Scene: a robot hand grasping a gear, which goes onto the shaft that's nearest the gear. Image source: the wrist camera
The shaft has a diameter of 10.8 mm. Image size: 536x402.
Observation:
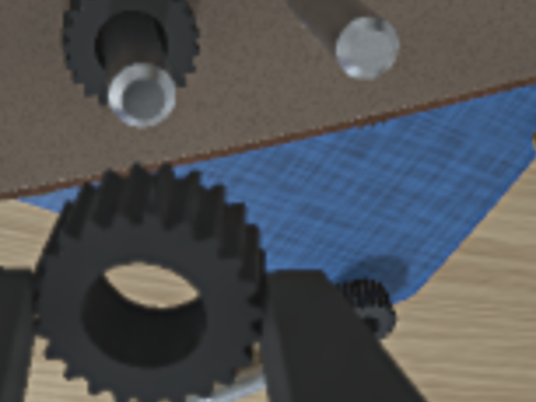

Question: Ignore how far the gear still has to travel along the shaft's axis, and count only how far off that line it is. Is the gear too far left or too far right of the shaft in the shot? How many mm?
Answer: Left, 3 mm

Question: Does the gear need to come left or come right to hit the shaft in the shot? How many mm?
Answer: Right, 3 mm

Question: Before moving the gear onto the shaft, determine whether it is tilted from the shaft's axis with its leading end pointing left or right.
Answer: Right

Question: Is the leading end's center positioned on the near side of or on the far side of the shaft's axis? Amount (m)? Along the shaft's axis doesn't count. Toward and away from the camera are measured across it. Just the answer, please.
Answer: Far side, 0.006 m

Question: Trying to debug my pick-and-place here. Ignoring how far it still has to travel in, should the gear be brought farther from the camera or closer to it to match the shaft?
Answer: Closer

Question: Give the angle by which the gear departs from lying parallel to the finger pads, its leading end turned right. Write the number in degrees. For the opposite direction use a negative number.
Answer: 7

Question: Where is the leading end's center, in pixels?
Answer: (157, 259)

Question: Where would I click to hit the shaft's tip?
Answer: (143, 99)

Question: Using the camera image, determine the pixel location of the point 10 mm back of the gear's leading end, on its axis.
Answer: (146, 302)

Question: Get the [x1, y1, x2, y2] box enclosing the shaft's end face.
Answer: [121, 78, 165, 120]

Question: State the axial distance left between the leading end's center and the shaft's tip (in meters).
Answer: 0.042 m

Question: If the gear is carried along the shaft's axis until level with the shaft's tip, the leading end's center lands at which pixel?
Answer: (134, 137)

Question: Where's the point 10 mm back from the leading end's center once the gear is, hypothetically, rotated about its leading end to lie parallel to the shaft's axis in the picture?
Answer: (165, 299)

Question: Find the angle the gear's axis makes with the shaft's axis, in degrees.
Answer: 12°
